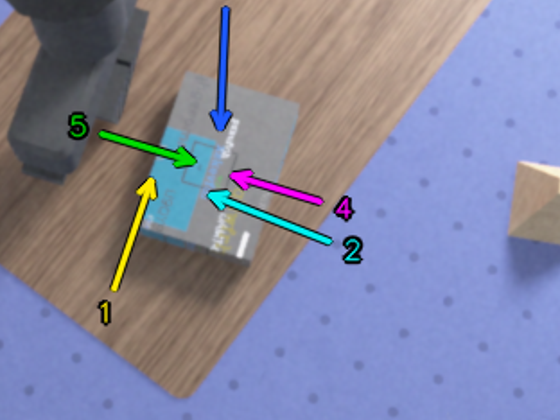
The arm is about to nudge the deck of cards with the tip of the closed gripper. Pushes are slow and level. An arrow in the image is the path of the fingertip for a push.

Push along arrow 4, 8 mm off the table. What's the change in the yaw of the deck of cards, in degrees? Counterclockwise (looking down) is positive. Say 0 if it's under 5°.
0
